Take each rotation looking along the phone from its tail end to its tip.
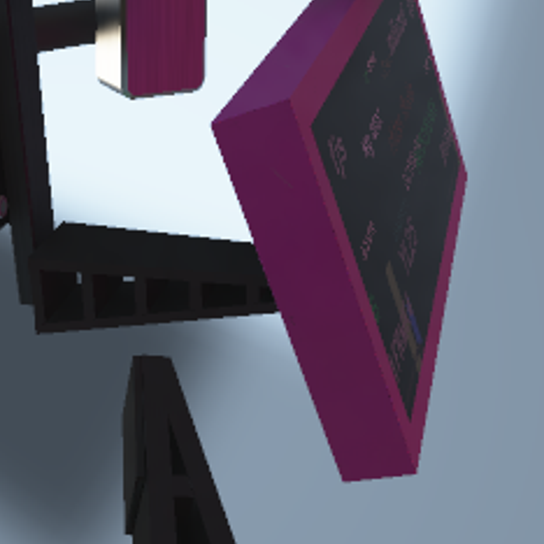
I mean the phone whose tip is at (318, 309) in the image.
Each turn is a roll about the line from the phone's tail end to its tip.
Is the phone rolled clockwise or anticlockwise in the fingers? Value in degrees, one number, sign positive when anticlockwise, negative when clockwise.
-20
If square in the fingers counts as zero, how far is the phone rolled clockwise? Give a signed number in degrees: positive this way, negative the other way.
20
